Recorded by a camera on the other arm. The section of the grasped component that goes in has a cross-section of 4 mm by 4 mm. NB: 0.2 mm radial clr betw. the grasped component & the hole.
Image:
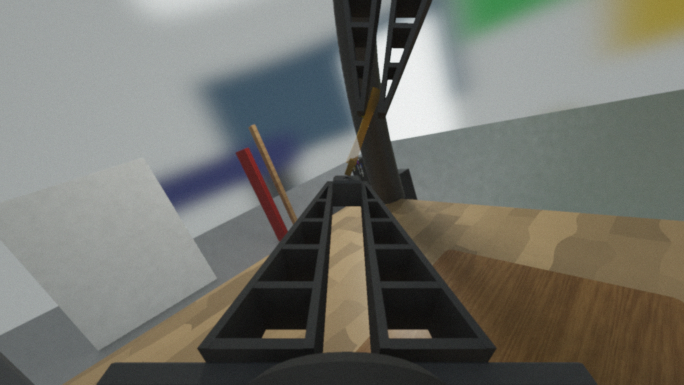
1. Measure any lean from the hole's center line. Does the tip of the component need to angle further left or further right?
Further right

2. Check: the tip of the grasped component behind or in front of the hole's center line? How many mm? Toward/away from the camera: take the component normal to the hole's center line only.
Unclear from this view: probably between 4 mm in front and 9 mm behind. A closer look or another angle would help.

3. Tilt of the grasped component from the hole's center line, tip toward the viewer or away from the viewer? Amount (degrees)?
4° away

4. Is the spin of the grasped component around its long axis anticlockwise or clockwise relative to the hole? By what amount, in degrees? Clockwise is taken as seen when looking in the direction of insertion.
Hard to tell from this view: probably between 3° clockwise and 71° anticlockwise. I'd look again from closer, or from another side.
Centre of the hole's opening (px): (346,177)
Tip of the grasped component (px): (346,174)
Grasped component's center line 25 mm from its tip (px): (360,137)
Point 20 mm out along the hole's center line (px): (346,145)
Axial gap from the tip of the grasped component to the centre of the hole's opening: 2 mm
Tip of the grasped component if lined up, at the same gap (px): (346,175)
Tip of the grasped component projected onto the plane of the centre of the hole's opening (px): (346,176)
